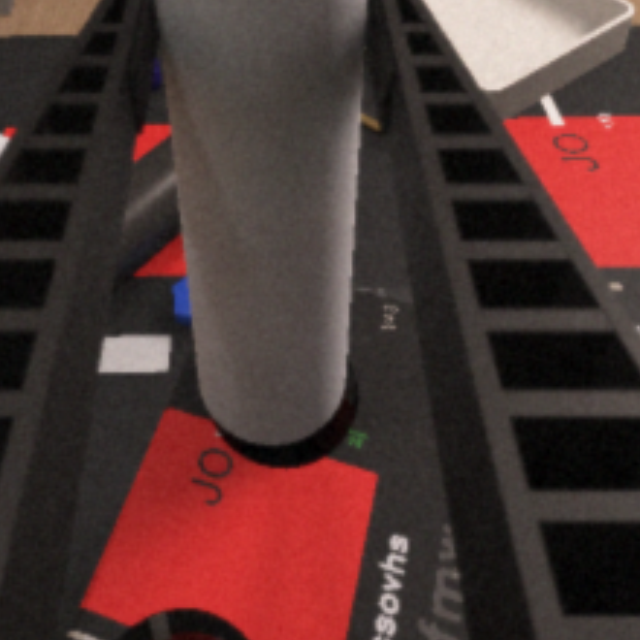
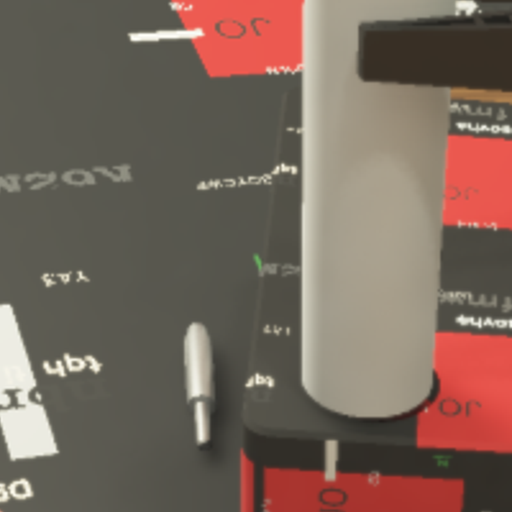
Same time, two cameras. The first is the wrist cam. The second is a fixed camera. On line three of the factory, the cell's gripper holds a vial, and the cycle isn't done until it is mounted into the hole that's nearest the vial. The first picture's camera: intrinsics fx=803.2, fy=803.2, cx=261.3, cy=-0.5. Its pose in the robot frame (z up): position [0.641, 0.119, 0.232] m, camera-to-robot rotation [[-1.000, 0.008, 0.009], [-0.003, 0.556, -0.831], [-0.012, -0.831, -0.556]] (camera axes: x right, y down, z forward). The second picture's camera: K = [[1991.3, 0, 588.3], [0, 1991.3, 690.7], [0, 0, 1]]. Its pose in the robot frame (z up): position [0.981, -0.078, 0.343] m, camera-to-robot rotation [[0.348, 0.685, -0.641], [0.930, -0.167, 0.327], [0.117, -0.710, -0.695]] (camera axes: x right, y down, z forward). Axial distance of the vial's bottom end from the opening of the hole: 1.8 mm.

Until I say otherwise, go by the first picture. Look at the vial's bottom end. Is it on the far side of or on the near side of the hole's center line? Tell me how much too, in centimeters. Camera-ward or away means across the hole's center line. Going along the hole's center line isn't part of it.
0.22 cm to the far side
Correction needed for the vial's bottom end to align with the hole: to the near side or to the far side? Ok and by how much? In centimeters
0.22 cm to the near side
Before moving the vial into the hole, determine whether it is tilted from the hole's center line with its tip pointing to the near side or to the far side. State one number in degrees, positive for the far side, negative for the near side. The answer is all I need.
-1
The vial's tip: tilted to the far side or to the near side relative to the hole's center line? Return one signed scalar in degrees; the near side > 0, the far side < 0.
1
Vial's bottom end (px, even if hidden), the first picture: (272,374)
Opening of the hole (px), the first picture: (282,390)
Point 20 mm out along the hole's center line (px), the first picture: (283,327)
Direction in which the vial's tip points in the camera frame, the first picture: [0.02, 0.84, 0.54]
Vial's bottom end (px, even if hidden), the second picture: (367,381)
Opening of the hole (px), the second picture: (374,381)
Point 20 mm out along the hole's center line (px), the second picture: (378,304)
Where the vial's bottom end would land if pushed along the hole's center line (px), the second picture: (366,388)
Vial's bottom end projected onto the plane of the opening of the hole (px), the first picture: (272,379)
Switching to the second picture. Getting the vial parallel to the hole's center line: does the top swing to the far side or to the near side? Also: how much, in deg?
1° to the far side
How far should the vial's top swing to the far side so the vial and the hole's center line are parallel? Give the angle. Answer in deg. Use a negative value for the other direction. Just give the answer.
1
